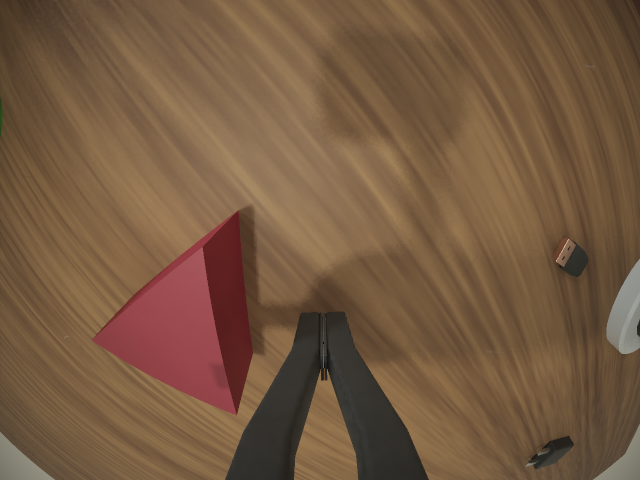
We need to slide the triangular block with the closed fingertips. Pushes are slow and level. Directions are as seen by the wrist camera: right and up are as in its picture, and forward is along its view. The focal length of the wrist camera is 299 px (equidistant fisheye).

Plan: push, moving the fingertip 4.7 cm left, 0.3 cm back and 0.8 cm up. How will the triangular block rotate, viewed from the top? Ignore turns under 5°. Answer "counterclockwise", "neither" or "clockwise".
neither
